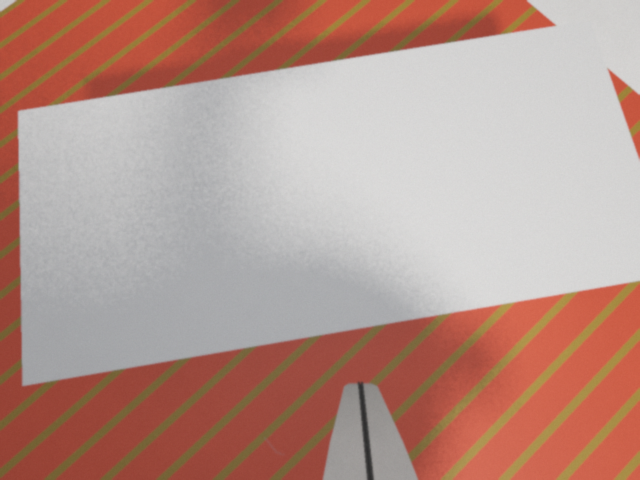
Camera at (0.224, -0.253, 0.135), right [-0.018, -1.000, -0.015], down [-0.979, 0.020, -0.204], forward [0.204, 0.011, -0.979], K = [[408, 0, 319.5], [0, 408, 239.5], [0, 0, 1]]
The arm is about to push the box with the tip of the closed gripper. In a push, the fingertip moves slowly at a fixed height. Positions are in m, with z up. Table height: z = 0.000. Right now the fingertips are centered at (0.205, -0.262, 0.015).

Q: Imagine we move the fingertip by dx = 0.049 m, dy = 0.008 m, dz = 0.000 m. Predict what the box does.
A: It slides along with almost no turn.

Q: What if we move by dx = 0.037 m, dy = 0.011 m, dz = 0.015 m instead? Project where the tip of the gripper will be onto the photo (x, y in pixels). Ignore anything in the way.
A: (317, 250)

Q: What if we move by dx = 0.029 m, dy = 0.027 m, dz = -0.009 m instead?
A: (267, 289)
